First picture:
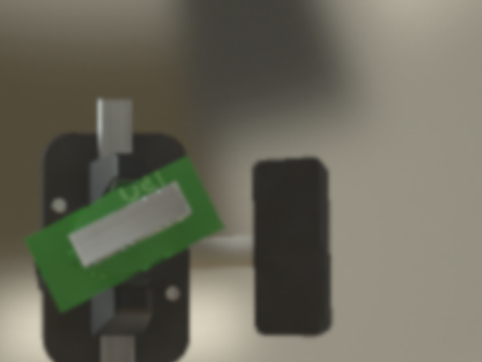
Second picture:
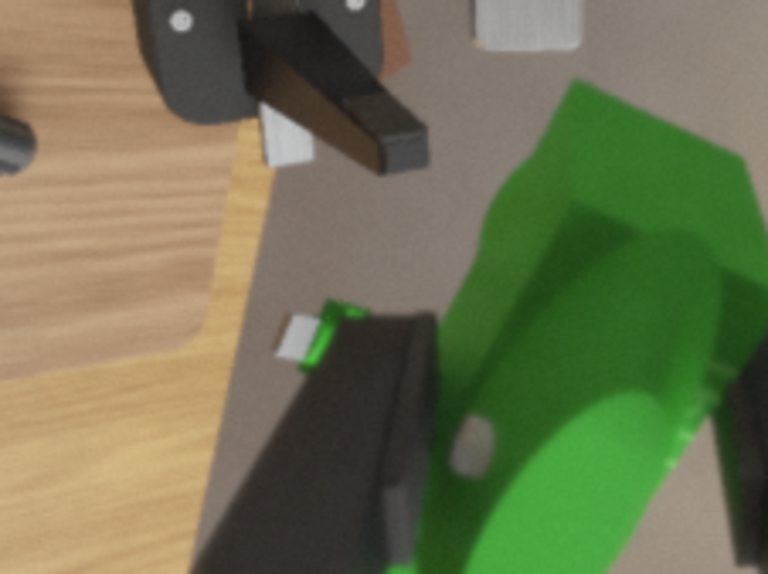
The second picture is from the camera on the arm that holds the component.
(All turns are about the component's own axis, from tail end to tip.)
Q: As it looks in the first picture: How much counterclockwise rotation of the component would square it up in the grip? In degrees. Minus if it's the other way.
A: -27
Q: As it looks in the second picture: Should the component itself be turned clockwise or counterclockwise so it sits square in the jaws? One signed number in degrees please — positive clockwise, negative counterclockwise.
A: -27
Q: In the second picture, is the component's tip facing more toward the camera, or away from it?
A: Away
